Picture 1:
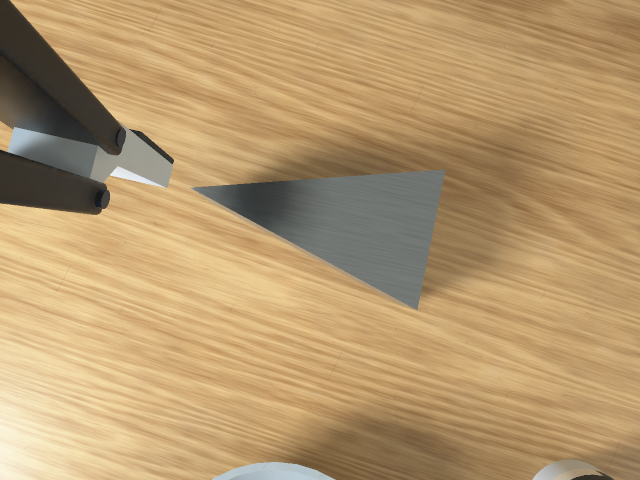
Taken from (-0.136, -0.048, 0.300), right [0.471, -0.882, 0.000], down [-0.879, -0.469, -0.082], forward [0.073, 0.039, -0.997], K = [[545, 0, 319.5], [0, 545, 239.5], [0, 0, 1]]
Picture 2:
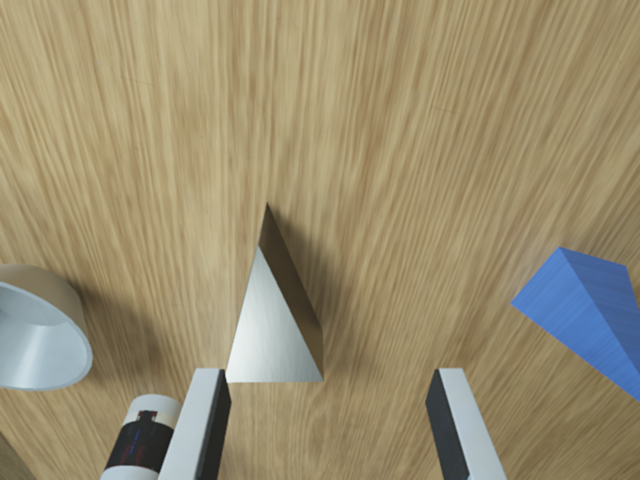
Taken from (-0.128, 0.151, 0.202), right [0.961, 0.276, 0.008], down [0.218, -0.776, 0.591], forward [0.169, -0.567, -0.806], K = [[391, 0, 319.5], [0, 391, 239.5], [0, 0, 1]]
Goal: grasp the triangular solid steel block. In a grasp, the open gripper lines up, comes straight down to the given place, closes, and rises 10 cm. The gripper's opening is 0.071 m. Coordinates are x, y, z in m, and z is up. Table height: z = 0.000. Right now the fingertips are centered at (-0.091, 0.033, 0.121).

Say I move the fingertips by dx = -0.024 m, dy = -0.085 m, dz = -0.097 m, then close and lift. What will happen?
A finger hits the triangular solid steel block on the way in.

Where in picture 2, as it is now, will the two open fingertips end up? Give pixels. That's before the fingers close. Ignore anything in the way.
(200, 321) and (307, 321)

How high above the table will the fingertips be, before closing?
0.024 m
